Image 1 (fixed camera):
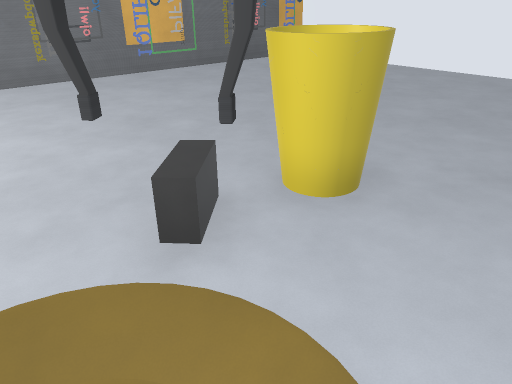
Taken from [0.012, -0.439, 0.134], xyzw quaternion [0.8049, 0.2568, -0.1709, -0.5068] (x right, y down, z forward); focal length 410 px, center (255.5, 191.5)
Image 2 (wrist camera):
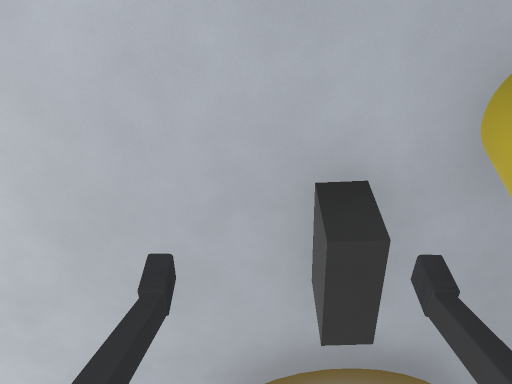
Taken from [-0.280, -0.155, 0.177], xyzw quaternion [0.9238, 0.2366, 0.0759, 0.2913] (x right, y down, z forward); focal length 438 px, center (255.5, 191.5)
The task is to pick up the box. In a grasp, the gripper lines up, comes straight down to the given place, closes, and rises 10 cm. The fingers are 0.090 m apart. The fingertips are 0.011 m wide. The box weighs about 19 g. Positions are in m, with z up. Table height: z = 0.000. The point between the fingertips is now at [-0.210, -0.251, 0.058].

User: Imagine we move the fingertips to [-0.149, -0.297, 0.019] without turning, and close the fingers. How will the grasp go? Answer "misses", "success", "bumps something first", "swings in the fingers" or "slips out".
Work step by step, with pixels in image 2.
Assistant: Open fingertips: [258, 307] and [424, 308]
Their height above the table: 0.019 m
Way in: clear.
The fingers overlap it by 0.025 m from their tips.
Width at the pads: 0.025 m
Once gripped, the pads press on it head-on.
Weight: about 19 g
Center of mass: [344, 263], 0.033 m horizontally from the middle of where it's gripped
The pads can hold that.
Answer: success

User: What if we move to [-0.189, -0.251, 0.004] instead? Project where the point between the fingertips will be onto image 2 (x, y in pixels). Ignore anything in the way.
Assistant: [322, 203]

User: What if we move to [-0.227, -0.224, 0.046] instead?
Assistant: [290, 179]

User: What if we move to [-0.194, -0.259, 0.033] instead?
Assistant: [312, 249]

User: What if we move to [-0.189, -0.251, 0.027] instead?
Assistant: [328, 234]

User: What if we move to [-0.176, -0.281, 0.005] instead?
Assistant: [312, 253]

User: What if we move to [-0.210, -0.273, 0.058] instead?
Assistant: [265, 301]

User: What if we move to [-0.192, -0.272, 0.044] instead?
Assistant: [302, 288]

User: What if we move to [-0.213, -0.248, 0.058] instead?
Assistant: [291, 258]
